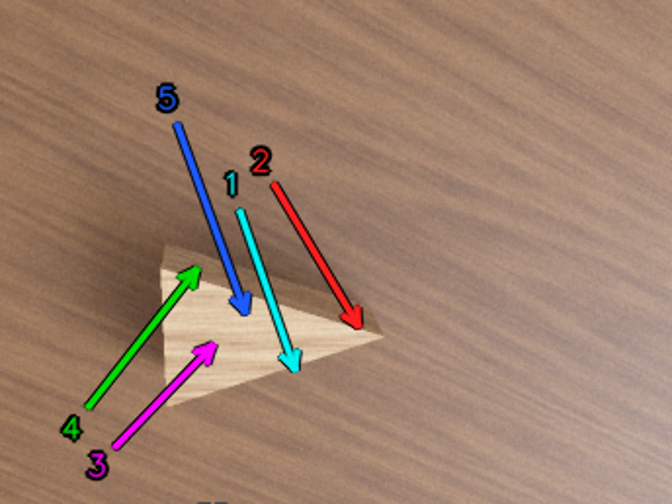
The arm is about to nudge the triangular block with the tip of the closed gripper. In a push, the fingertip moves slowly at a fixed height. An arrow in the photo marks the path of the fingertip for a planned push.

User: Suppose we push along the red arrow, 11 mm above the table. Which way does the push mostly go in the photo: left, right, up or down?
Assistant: down

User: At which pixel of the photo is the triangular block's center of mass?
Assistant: (236, 323)

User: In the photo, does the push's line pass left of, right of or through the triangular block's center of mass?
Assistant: Right of it

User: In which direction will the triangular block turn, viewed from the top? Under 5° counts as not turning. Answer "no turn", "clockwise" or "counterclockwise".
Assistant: clockwise
